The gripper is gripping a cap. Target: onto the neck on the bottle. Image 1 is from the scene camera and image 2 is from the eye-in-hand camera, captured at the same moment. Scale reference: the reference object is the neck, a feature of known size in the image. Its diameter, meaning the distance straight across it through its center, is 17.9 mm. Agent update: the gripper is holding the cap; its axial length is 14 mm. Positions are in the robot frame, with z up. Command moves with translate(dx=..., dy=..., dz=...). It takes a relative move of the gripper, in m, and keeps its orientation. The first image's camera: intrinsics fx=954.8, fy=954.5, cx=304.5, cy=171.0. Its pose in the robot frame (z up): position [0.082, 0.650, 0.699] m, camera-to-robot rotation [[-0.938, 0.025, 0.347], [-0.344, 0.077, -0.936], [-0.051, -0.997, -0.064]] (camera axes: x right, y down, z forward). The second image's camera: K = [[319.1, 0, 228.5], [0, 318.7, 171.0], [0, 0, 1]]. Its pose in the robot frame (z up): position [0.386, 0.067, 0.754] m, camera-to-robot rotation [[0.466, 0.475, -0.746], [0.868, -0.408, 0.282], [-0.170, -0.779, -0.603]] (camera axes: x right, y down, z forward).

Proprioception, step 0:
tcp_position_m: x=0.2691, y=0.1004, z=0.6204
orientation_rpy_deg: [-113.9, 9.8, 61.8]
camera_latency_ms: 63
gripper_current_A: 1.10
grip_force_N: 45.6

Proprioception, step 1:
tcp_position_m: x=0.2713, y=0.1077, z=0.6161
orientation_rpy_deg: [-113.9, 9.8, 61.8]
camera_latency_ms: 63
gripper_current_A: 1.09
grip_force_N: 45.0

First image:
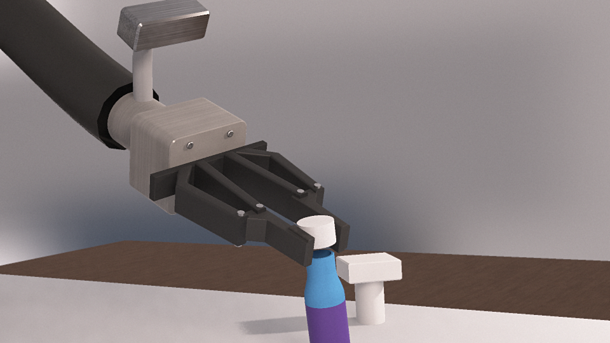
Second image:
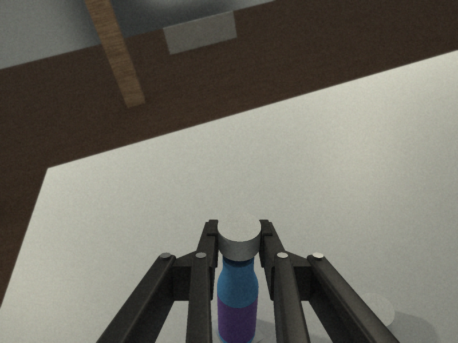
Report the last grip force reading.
45.0 N
